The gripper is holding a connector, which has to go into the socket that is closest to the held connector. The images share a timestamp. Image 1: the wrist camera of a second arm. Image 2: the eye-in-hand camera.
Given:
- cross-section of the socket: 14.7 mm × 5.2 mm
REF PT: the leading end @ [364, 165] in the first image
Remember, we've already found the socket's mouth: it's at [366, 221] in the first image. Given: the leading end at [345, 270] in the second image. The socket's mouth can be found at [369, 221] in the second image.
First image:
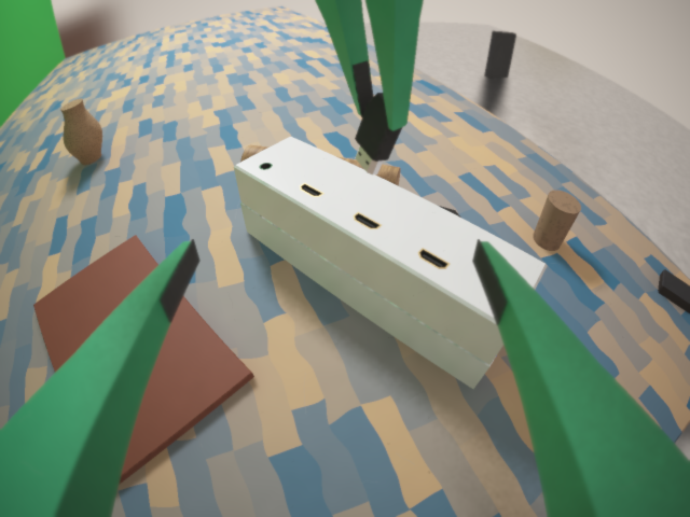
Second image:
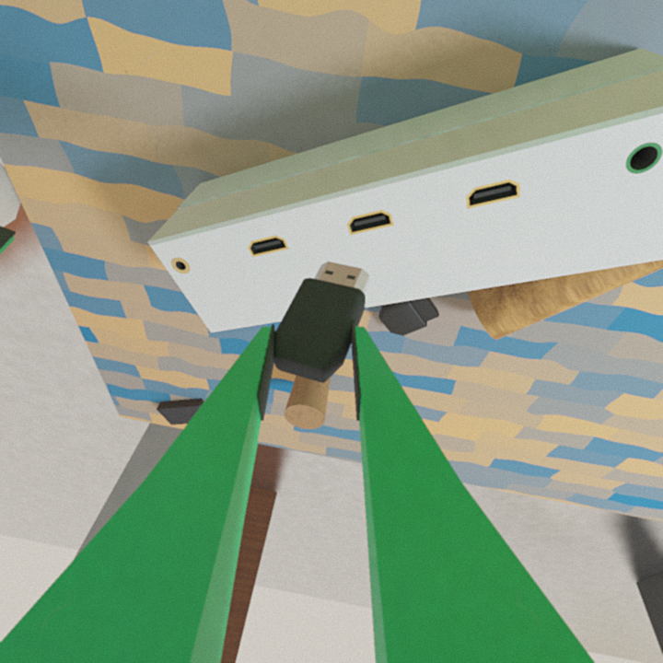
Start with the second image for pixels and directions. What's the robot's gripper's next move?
Swing the connector's back end 11° right and 12° toward the camera, pivoting on its leading end. Turn it 18° counterclockwise, as seen from its back end. Shift the connector 4.8 mm right and 5.0 mm away from the camera. Then guide it straight in.
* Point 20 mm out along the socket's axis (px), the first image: [367, 190]
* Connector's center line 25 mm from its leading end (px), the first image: [383, 118]
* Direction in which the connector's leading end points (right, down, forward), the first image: [-0.28, 0.62, 0.73]
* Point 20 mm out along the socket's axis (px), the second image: [365, 251]
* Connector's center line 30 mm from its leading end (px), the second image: [305, 357]
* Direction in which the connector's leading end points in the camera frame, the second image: [0.33, -0.77, 0.54]
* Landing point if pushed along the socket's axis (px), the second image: [358, 206]
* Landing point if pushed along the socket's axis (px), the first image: [361, 229]
